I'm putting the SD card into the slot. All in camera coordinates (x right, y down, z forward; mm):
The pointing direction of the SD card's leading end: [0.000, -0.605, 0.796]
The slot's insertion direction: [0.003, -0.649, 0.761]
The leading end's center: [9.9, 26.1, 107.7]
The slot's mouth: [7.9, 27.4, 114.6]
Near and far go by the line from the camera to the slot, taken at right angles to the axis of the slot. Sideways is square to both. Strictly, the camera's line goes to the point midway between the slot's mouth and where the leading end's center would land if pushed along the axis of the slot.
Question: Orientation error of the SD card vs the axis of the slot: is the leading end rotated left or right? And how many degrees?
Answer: 0°
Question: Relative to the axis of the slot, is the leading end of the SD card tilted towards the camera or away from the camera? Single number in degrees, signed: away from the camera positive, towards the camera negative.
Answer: 3
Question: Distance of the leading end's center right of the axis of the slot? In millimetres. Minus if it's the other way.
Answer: 2
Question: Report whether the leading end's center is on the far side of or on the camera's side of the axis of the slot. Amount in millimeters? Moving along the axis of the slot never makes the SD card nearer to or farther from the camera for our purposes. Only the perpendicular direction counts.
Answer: camera's side, 5 mm
